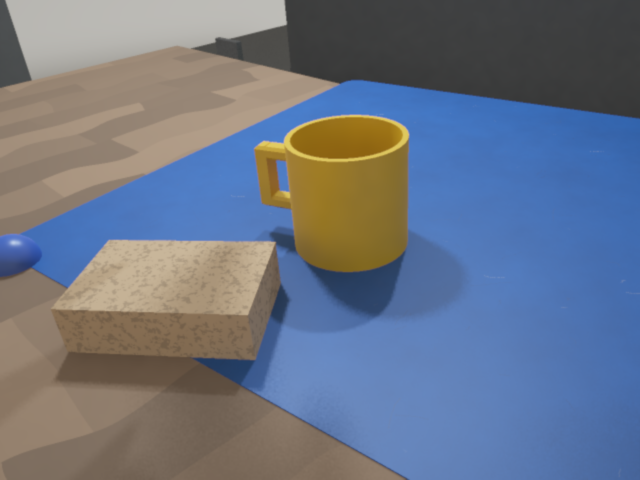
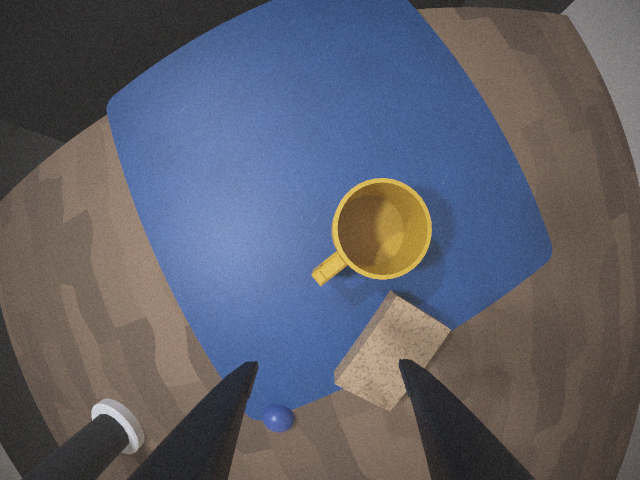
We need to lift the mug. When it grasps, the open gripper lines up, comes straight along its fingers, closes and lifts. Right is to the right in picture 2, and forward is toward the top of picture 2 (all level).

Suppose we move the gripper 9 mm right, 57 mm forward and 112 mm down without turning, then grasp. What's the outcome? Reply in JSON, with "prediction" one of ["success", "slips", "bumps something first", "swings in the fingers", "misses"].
{"prediction": "success"}

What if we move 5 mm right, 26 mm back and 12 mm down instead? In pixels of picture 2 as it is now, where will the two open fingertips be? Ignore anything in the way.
(275, 398) and (398, 395)

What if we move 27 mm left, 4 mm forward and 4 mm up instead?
(202, 355) and (342, 360)
